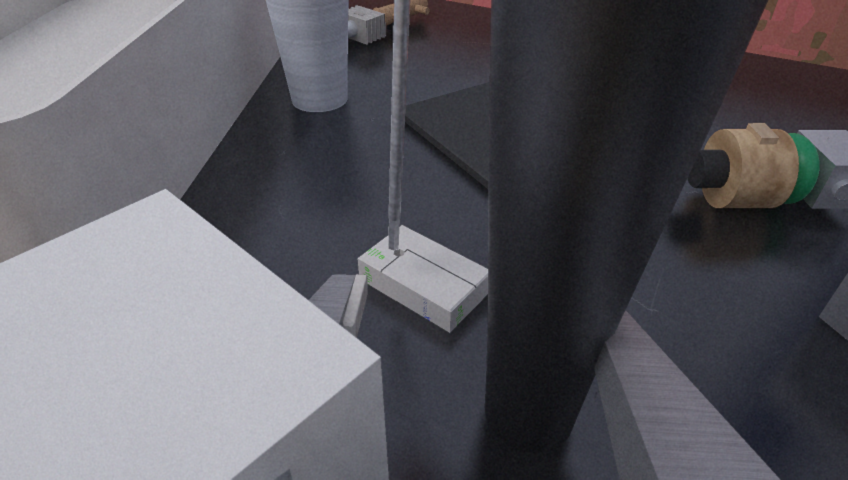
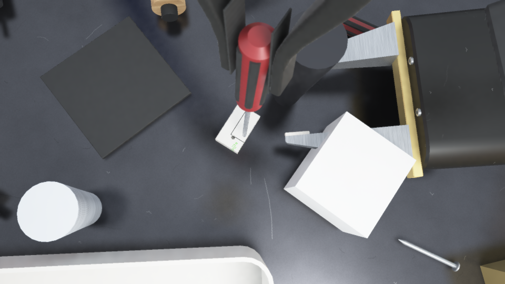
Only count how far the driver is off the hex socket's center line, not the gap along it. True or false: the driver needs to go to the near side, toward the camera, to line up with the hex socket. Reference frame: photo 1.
False
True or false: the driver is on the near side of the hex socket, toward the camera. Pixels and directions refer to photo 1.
True
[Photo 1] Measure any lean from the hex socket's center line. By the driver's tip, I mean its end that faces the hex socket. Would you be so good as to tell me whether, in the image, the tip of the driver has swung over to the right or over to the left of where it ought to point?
It has swung 3° over to the left.
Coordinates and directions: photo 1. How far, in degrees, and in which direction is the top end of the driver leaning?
3° to the right
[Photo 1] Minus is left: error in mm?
-1.5 mm
